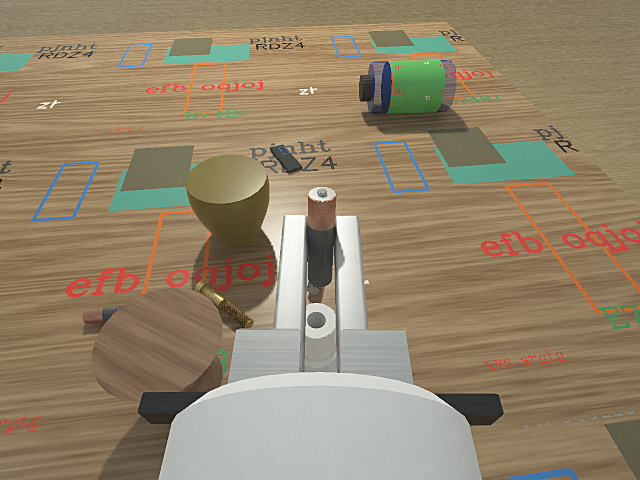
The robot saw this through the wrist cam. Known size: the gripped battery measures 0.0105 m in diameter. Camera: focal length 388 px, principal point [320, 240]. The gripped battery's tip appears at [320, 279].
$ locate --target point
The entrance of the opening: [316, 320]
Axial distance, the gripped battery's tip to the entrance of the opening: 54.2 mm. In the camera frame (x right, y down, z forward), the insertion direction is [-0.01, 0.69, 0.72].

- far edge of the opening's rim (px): [316, 311]
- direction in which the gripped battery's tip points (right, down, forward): [-0.02, 0.77, 0.63]
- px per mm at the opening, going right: 1.8
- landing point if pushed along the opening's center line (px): [319, 341]

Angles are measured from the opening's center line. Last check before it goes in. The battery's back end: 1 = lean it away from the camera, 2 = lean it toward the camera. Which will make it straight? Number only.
2

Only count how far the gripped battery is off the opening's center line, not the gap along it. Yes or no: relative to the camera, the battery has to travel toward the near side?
No

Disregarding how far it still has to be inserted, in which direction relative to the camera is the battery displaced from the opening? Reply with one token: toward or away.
toward
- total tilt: 7 degrees
